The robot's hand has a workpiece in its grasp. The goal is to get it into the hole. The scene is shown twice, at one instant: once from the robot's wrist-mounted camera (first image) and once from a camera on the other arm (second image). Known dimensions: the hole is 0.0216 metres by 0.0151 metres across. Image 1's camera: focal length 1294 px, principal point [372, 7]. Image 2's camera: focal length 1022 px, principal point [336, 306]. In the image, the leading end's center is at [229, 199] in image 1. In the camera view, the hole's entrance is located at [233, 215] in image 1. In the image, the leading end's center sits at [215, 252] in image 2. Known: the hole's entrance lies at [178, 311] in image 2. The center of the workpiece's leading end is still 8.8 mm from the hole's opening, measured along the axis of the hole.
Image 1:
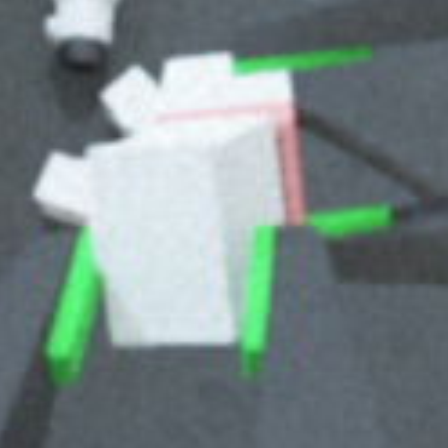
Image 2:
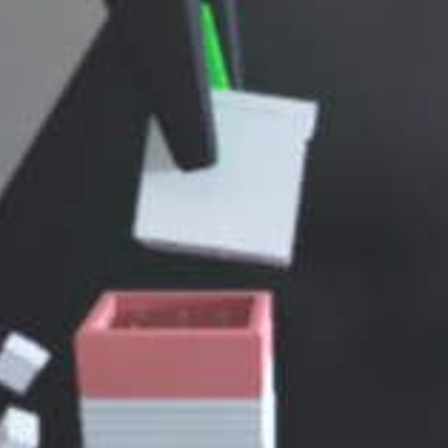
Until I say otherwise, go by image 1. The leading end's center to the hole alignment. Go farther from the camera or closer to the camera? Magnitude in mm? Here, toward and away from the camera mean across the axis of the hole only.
6 mm farther
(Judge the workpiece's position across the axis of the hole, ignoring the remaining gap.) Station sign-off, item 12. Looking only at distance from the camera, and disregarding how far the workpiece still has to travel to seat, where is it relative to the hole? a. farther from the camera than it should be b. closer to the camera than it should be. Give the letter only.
b
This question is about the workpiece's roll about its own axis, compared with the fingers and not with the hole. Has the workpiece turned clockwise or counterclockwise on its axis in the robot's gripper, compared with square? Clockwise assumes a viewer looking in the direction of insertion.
counterclockwise
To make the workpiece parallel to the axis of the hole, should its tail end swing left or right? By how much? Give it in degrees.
21° right
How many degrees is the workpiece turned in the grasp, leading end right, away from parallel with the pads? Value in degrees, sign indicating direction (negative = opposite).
+16
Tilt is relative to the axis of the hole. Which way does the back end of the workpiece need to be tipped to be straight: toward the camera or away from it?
The back end needs to be tipped away from the camera.
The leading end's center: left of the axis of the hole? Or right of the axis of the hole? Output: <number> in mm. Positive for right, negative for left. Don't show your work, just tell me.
-1
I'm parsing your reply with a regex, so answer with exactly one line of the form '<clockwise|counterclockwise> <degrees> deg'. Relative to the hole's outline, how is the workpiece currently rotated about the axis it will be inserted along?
counterclockwise 2 deg
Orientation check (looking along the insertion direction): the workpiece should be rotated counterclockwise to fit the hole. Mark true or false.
False
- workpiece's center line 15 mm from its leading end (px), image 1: [183, 229]
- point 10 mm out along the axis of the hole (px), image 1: [232, 243]
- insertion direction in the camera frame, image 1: [-0.10, -0.21, 0.97]
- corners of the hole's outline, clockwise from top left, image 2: [113, 295], [256, 295], [249, 328], [91, 328]
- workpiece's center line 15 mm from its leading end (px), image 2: [229, 149]
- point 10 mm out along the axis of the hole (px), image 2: [175, 244]
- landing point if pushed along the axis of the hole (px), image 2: [217, 311]
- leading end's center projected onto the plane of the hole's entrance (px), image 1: [230, 176]
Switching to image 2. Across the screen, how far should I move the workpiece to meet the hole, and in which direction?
6 mm to the left
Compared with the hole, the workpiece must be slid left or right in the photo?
Left
